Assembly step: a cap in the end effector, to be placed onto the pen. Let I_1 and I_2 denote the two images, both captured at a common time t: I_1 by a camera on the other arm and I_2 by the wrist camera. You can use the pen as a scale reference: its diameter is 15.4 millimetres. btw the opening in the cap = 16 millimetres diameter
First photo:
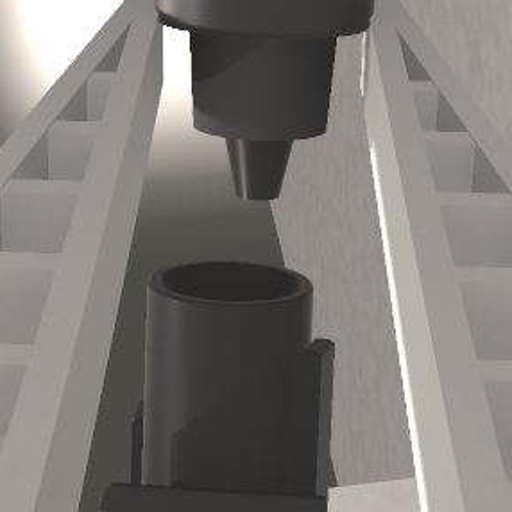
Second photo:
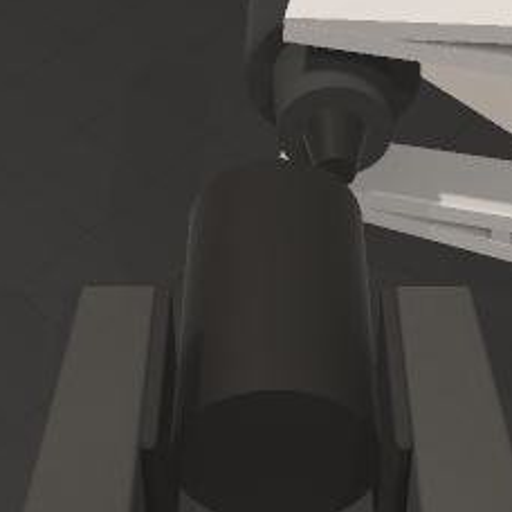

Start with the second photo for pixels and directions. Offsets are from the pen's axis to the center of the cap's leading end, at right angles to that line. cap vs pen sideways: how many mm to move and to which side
6.7 mm, right
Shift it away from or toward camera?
Away
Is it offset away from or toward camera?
Toward
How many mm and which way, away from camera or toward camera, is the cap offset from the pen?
3.1 mm toward the camera.
